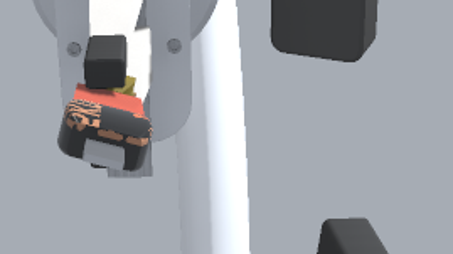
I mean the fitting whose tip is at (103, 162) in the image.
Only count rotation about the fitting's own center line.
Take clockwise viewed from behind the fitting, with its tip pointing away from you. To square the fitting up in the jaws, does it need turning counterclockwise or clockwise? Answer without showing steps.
Clockwise

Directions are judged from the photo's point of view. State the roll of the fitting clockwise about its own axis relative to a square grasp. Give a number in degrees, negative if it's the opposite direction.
17

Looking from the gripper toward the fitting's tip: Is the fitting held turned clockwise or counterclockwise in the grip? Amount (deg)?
Counterclockwise, 17°
